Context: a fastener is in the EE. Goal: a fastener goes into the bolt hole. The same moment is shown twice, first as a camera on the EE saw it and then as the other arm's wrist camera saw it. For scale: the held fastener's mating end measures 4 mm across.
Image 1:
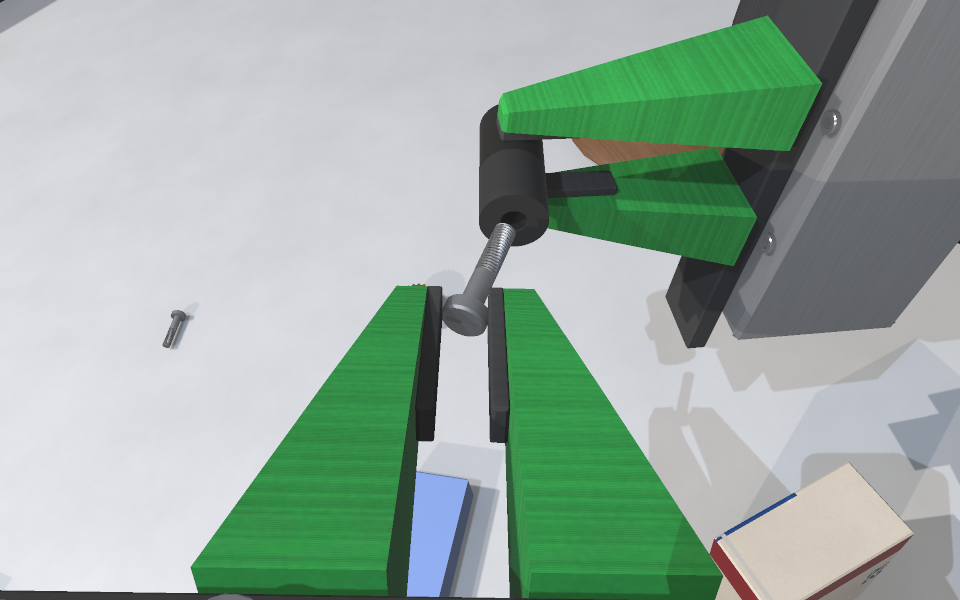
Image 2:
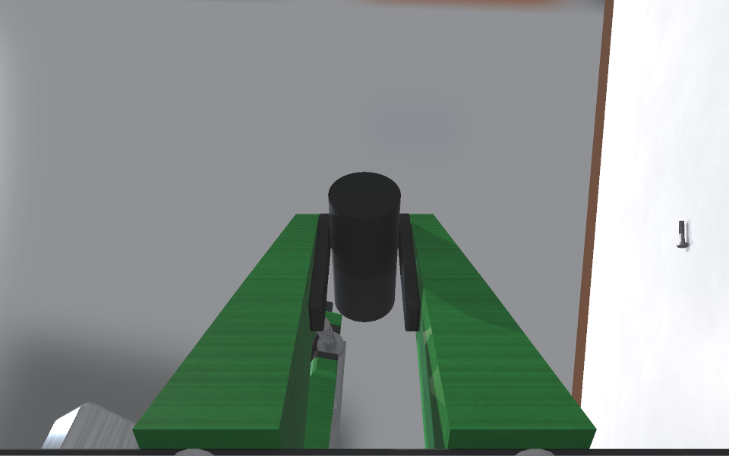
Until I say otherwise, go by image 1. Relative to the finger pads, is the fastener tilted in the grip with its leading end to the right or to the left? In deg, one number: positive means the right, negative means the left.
19
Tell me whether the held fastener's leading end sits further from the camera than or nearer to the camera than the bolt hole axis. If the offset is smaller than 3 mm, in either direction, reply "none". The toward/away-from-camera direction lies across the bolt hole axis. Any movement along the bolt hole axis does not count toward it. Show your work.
Image 1: leading end at (505,230), bolt hole at (513,221)
Image 2: leading end at (322,324), bolt hole at (364,297)
Let g be the gap along the axis, d the offset away from image 1's camera, and s the offset to the right in image 1
s ≈ -1.6 mm
In image 1 it looks 1.5 mm out along the axis: 0.68 g + 0.73 d + 0.01 s = 1.5
In image 2 it looks -10.7 mm across the axis (right is positive): 0.99 d - 0.13 s = -10.7
Solving: g = 14.1 mm, d = -11.0 mm
Final answer: Nearer
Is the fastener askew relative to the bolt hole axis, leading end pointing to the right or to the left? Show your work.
Leading end at (505,230)
20 mm back along its center line: (465,315)
If it were straight, that would be at (507,318)
The difference has a component of 42.3 px to the left
At about 6.31 px/mm, that's 42.3 / 6.31 = 6.7 mm
Its tail end leans asin(6.7 / 20) = 20° that way, so its leading end points to the right
Final answer: Right
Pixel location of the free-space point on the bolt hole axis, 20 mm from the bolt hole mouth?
(516,297)
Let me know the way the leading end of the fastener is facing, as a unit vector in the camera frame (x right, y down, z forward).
[0.34, -0.73, 0.59]
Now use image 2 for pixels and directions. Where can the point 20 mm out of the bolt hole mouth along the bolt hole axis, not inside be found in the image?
(364,347)
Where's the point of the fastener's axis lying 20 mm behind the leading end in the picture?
(330,345)
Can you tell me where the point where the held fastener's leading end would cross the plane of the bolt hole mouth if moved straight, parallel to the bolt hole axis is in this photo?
(319,287)
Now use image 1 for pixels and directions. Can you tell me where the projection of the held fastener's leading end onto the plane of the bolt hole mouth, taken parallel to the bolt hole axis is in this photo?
(504,179)
